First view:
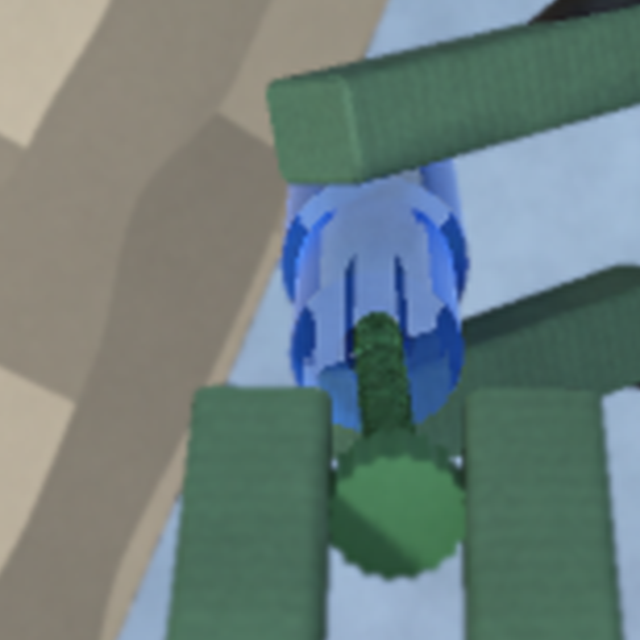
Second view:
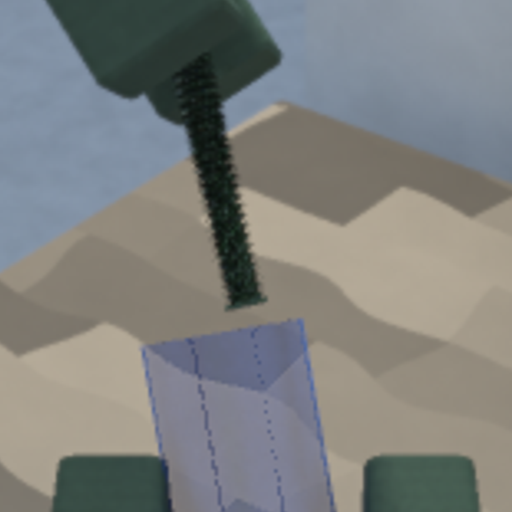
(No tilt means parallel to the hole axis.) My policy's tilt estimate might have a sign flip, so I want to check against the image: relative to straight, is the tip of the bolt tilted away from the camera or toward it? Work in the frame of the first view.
The tip is tilted toward the camera.
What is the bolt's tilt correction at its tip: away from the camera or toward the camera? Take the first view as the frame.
The tip needs 2.6° away from the camera.
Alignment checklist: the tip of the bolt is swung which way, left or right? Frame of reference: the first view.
left
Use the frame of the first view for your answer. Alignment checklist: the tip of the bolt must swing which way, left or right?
right
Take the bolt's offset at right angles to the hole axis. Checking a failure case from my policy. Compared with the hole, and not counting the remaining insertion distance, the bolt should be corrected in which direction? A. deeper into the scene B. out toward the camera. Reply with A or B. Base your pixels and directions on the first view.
A
